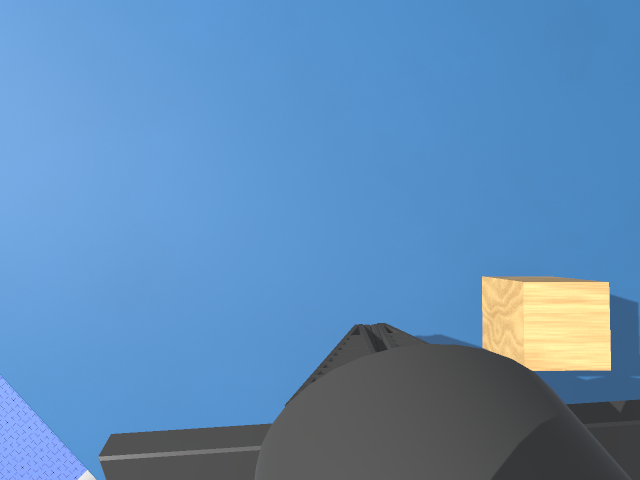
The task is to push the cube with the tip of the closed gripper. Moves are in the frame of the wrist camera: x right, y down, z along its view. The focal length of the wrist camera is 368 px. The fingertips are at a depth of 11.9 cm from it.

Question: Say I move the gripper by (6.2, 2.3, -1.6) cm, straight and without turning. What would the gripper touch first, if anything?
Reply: Nothing
